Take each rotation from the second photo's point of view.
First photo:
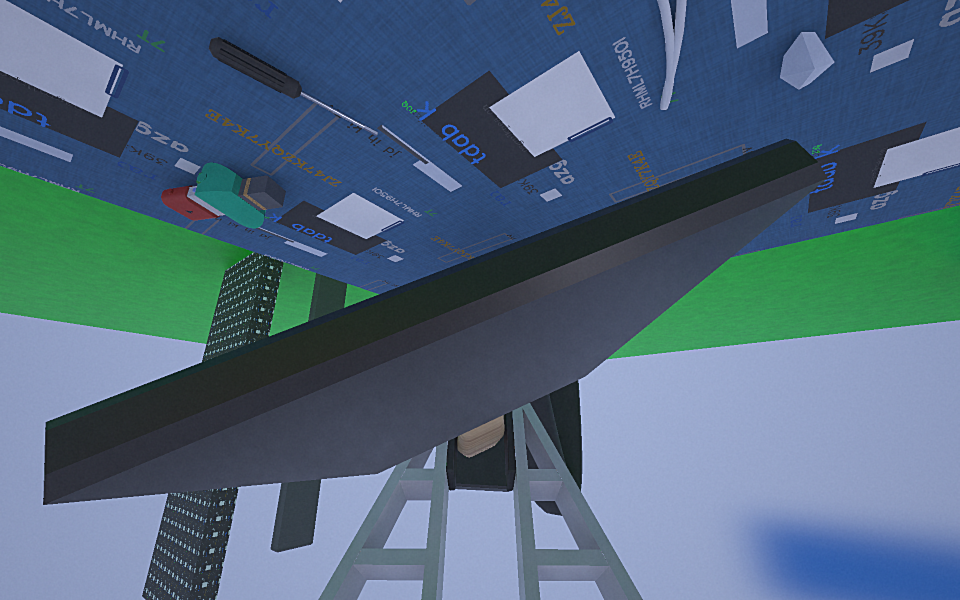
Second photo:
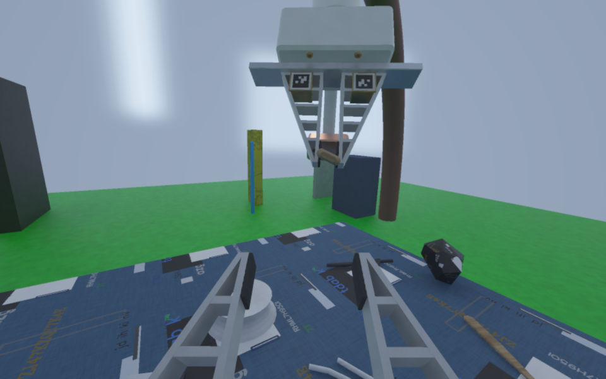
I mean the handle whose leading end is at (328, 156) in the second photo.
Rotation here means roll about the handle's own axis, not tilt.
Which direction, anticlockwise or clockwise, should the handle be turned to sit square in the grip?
anticlockwise
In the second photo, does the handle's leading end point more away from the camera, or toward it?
toward
